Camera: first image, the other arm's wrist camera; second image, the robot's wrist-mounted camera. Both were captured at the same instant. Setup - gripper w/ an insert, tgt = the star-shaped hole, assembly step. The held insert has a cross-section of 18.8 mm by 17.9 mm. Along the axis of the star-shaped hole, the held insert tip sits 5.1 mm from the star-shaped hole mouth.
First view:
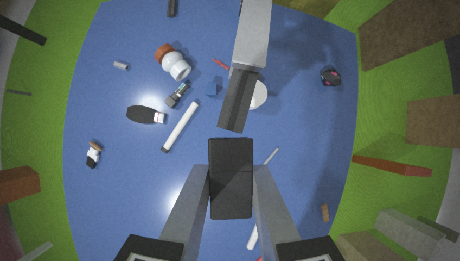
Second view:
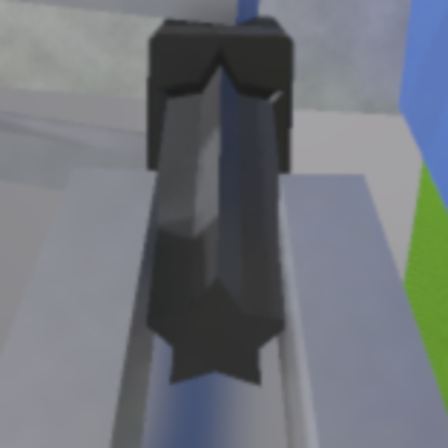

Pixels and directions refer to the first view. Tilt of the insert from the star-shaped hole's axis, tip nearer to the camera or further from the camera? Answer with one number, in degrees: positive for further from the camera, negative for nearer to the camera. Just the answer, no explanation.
-1
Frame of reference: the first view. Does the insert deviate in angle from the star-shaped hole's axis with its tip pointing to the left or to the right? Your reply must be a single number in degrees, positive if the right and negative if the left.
-16
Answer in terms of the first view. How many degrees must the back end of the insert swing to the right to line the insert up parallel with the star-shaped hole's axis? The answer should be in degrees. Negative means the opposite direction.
-16
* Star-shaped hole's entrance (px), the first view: [229, 138]
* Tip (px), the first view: [230, 130]
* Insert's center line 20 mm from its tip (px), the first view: [237, 103]
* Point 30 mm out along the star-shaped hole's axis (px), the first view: [229, 95]
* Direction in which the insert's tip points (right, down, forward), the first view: [-0.27, 0.96, -0.02]
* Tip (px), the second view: [219, 115]
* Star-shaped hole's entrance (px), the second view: [219, 109]
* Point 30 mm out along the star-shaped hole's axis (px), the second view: [219, 141]
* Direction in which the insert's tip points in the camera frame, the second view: [-0.03, -0.33, 0.94]
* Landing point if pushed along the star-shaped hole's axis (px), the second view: [219, 111]
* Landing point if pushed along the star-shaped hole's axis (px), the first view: [230, 137]
